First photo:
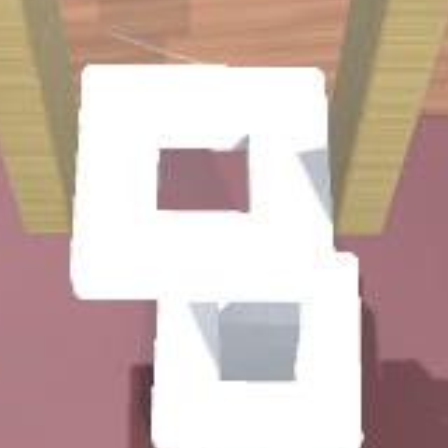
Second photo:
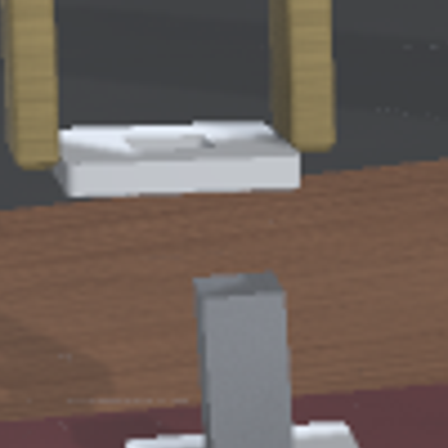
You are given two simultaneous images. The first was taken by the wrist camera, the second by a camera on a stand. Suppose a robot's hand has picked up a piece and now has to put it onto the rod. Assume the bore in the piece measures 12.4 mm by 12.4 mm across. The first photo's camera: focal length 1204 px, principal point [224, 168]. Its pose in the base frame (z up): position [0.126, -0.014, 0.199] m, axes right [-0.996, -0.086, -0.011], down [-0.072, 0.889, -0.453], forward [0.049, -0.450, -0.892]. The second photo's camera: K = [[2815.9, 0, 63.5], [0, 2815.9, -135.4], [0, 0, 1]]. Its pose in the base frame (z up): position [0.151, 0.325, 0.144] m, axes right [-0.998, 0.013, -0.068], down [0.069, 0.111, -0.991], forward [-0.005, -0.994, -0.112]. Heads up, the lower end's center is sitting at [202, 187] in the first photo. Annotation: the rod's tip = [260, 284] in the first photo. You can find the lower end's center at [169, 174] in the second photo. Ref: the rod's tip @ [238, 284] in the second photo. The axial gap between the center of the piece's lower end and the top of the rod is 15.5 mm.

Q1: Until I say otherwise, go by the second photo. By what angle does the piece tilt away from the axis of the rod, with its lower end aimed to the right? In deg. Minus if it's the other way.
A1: -2.5
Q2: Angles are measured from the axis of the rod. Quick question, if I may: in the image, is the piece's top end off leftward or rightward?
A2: It is off 2.5° rightward.
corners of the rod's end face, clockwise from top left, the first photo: [220, 246], [301, 248], [301, 324], [218, 322]
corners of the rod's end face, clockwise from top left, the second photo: [193, 278], [272, 271], [284, 292], [202, 298]
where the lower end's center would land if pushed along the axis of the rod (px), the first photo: [205, 233]
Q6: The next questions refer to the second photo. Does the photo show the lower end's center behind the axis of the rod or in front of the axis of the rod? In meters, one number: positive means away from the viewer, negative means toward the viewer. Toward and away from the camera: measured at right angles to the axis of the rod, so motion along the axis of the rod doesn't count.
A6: 0.007
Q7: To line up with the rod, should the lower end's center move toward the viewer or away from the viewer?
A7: toward
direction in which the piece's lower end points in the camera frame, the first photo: [-0.04, 0.50, 0.87]
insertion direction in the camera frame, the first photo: [0.01, 0.45, 0.89]
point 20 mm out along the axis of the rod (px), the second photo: [229, 151]
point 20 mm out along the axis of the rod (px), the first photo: [262, 228]
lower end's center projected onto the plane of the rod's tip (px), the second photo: [176, 276]
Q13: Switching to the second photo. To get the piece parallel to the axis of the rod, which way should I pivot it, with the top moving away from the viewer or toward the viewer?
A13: toward
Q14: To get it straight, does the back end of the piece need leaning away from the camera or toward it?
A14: Toward the camera
